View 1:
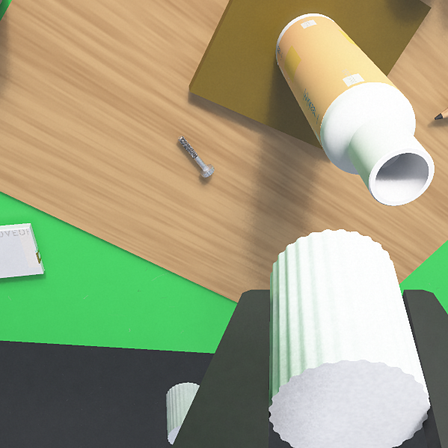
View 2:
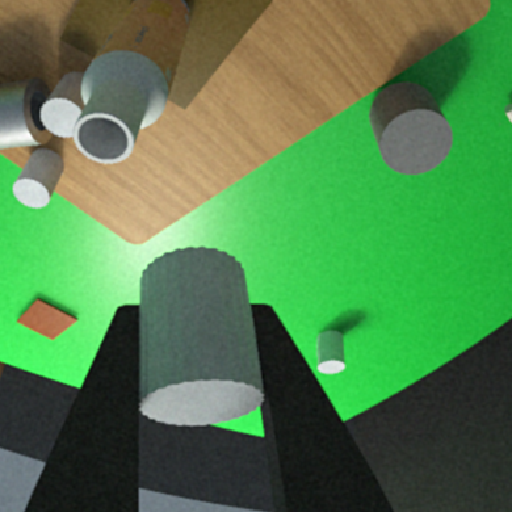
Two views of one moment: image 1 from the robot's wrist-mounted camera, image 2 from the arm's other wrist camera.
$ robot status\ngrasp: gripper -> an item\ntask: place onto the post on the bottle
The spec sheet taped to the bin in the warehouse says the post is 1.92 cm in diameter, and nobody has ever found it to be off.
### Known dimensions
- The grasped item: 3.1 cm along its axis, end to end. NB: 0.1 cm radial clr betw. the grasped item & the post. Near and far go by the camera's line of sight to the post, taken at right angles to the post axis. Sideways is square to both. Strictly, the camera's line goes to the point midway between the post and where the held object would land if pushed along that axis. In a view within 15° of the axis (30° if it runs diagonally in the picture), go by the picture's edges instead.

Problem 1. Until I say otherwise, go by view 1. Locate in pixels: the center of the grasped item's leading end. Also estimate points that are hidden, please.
(332, 279)

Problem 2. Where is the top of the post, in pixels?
(402, 177)

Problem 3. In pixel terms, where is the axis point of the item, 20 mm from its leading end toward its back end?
(341, 357)

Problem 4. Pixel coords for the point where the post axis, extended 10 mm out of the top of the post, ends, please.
(415, 197)

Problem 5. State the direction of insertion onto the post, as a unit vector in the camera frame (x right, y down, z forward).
[-0.18, -0.58, 0.80]

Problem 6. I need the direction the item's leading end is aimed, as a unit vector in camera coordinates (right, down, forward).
[0.00, -0.58, 0.81]

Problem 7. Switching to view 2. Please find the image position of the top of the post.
(102, 139)

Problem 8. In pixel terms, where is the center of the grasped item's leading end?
(192, 281)

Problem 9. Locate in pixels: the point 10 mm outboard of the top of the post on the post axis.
(93, 159)

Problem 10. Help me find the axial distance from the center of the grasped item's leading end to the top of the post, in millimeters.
44

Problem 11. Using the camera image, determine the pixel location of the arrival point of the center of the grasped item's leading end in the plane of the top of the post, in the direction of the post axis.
(208, 166)

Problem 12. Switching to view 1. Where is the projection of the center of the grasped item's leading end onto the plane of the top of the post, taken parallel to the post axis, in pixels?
(288, 170)

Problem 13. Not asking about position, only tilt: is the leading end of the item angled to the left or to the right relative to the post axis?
right

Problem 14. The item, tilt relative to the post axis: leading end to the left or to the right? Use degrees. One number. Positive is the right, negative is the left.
9

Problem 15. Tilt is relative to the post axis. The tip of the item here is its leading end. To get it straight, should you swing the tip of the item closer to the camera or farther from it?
closer

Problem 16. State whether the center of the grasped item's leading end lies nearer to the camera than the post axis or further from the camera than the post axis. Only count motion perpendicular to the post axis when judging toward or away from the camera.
nearer
